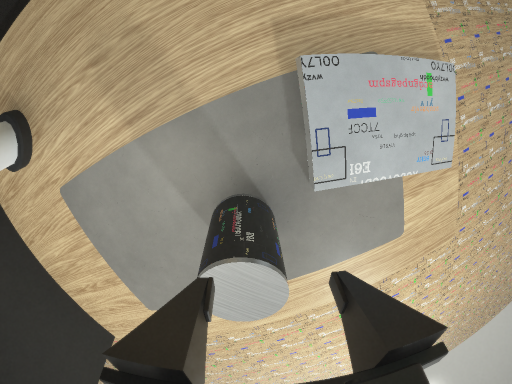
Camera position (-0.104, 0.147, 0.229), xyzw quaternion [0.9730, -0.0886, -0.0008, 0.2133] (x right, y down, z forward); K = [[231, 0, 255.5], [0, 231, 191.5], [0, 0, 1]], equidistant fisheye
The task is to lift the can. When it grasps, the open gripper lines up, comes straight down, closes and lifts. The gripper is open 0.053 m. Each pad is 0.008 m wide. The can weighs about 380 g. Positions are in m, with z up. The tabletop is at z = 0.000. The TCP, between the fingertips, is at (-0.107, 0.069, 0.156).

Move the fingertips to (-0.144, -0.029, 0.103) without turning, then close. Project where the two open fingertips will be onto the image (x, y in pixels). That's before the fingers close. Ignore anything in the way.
(211, 314) and (269, 314)

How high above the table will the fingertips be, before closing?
0.103 m

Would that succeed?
No

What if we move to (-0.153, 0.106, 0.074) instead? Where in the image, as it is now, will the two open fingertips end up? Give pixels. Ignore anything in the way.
(156, 166) and (227, 163)

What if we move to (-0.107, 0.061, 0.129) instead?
(223, 255) and (315, 252)
